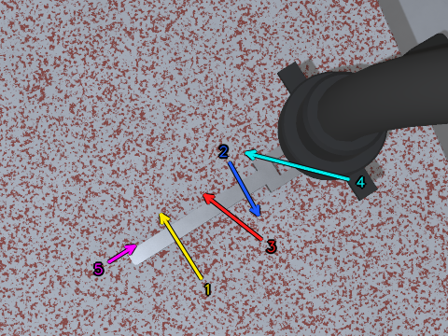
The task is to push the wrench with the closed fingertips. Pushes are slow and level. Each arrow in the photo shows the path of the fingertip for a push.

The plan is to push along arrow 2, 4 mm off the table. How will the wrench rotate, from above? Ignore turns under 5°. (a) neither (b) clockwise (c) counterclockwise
b
